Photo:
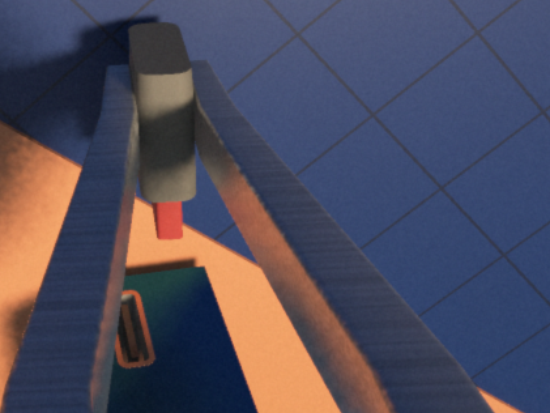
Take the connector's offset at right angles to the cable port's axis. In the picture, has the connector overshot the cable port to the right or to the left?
It has overshot to the right.
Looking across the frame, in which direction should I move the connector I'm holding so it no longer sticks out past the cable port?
To the left.
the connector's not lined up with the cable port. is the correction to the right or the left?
to the left
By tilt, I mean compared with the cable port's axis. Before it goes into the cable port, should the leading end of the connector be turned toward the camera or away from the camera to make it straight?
away
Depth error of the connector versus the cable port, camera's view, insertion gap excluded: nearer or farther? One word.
farther
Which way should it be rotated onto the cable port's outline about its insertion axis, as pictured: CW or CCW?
CCW
